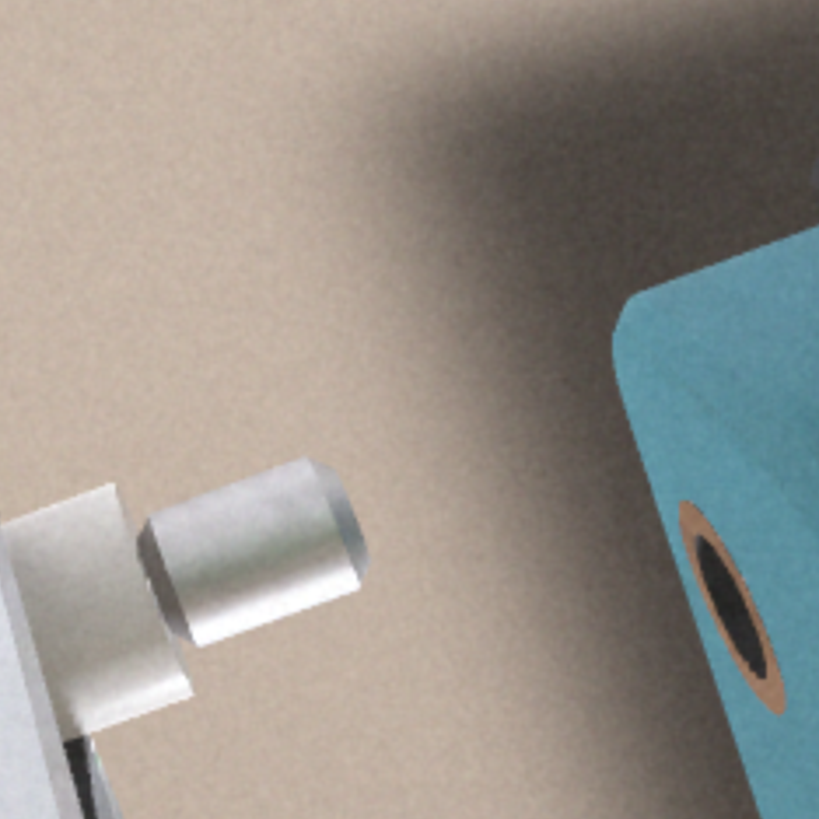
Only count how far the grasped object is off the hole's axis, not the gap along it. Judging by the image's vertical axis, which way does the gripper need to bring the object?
Down

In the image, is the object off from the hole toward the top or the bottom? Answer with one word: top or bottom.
top

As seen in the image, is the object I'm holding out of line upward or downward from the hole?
upward

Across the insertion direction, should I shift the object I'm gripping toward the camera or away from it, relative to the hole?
I should shift it toward the camera.

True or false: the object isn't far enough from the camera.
False

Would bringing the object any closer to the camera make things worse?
No
